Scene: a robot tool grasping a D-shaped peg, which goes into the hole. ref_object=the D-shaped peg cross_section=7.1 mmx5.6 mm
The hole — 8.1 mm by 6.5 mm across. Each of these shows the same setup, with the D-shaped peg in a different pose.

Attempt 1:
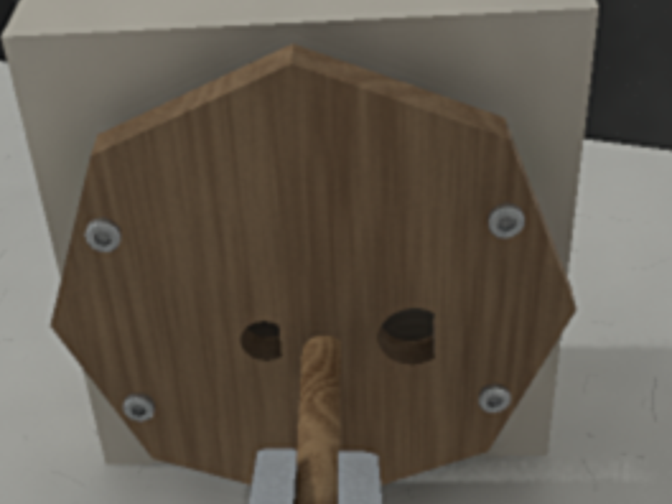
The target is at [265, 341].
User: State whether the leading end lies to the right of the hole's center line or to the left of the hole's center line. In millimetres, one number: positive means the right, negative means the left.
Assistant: 9.6
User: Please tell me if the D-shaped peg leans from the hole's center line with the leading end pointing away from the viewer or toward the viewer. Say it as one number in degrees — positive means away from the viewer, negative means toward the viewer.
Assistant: 0.0
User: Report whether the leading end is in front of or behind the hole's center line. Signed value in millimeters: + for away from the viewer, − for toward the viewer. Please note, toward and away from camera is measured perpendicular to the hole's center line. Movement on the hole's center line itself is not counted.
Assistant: -1.4
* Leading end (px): [324, 352]
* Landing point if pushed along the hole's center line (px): [325, 338]

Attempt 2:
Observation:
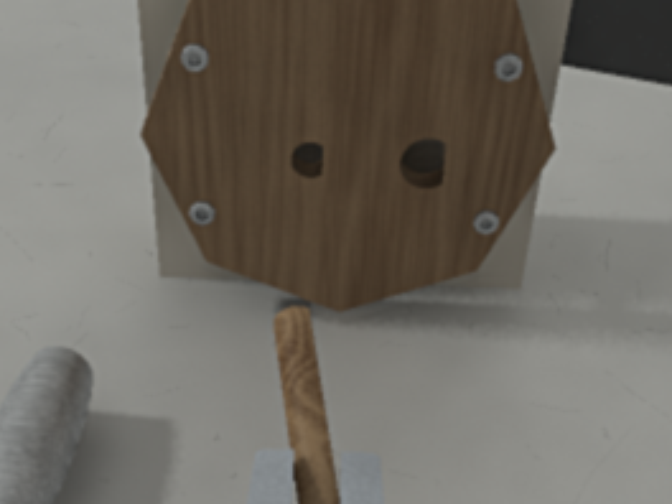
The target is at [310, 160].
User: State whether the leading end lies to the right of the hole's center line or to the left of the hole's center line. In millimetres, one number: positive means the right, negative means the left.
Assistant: -0.9
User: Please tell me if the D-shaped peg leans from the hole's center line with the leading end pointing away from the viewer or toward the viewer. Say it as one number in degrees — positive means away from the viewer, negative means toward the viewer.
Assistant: -13.6
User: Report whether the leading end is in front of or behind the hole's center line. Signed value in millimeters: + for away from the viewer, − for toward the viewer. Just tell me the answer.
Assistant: -10.9
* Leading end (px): [295, 320]
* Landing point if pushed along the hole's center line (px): [308, 110]

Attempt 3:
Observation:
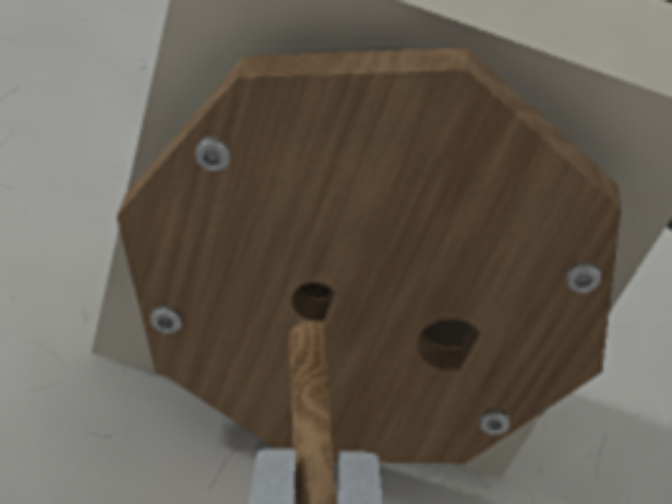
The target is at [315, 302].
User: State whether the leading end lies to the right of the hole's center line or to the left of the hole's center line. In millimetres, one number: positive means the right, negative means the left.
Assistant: 0.4
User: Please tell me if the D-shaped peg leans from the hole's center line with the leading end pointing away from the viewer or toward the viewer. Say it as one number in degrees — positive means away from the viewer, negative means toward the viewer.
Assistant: -2.1
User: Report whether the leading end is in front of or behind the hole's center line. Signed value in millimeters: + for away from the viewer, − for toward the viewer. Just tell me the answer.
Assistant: -2.0
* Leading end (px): [311, 336]
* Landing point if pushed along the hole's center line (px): [319, 293]
